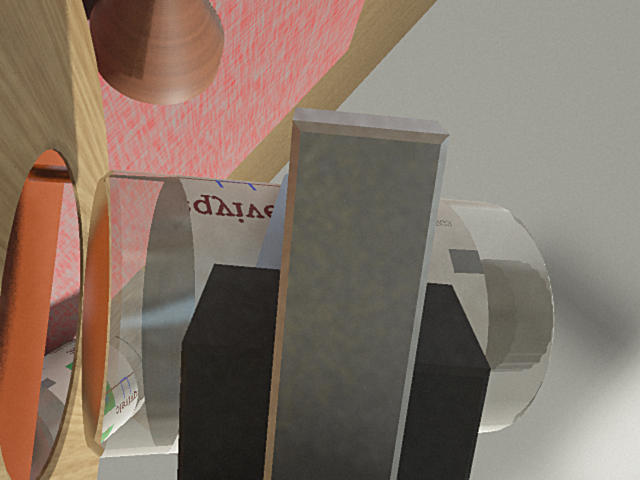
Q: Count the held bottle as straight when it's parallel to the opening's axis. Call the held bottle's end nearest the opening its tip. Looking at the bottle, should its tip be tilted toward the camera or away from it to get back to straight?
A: away
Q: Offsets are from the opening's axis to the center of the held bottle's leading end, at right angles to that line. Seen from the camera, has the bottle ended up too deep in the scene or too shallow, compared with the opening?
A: Too deep
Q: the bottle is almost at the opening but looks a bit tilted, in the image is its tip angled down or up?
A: its tip is angled down.
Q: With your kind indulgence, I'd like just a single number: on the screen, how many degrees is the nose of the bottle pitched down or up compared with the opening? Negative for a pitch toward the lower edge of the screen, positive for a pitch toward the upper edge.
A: -2°
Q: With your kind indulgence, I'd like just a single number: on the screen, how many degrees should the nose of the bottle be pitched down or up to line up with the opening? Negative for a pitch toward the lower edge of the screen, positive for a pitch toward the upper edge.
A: +2°
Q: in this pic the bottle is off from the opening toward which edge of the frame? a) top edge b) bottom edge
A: a
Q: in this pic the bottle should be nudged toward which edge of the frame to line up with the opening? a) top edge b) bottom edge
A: b
